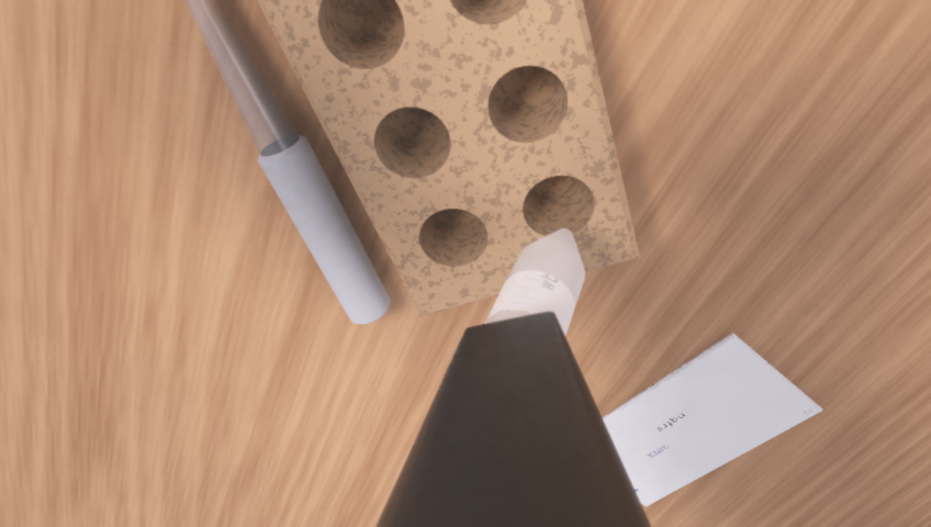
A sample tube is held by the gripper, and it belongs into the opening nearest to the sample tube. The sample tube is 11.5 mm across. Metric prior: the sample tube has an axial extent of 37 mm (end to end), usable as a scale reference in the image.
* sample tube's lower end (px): (564, 235)
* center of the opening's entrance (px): (558, 207)
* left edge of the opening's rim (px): (523, 216)
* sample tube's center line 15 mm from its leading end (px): (543, 286)
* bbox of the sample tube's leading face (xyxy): [557, 228, 572, 241]
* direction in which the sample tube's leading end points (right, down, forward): [0.35, -0.59, 0.73]
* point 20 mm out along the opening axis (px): (573, 269)
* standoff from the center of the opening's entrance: 8 mm
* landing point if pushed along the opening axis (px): (559, 211)
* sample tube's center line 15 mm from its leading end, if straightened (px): (577, 286)

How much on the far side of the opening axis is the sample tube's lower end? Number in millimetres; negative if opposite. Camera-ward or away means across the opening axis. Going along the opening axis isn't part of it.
1

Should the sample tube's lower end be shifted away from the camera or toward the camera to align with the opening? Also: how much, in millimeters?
1 mm toward

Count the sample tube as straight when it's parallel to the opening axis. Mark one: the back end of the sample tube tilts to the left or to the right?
left

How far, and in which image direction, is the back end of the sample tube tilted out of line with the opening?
20° to the left
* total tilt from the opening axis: 21°
